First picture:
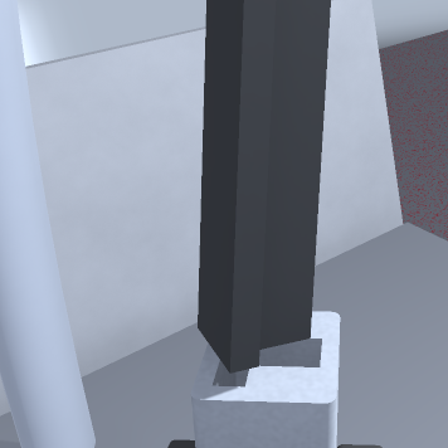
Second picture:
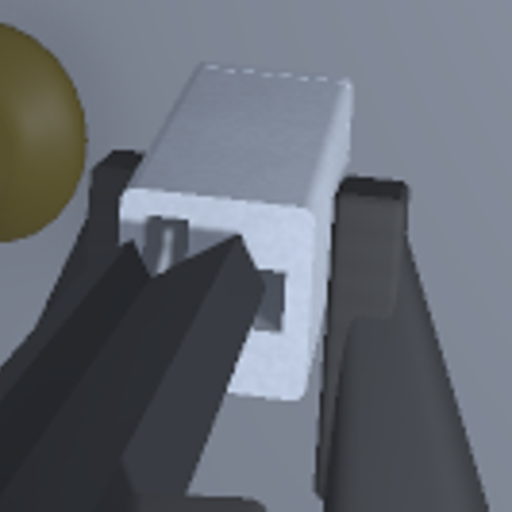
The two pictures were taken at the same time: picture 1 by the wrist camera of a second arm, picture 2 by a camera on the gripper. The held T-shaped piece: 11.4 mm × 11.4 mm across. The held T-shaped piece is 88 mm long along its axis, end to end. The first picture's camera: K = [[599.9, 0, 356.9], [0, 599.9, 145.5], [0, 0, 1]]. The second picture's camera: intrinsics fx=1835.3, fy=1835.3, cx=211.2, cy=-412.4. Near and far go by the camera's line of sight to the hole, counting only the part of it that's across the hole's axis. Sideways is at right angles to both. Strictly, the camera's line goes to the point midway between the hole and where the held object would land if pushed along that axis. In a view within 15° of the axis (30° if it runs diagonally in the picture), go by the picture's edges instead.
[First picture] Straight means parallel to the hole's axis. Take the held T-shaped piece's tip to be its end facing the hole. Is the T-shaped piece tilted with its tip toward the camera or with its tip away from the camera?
It's tilted 11° with its tip toward the camera.
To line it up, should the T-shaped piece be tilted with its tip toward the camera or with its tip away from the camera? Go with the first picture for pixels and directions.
Tilt it 11° with its tip away from the camera.
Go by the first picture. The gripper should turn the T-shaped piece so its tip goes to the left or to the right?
So the tip goes to the right.
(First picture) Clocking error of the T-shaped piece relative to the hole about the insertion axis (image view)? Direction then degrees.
CCW 31 deg
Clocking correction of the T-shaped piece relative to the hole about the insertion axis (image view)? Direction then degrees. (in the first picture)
CW 31 deg
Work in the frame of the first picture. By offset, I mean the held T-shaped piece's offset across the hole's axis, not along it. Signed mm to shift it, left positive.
-1.5 mm
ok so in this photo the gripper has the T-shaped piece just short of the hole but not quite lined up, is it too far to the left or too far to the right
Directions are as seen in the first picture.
too far to the left
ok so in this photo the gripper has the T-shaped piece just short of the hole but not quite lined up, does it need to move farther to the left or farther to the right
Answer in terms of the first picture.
farther to the right
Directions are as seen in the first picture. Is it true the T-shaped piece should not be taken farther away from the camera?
Yes
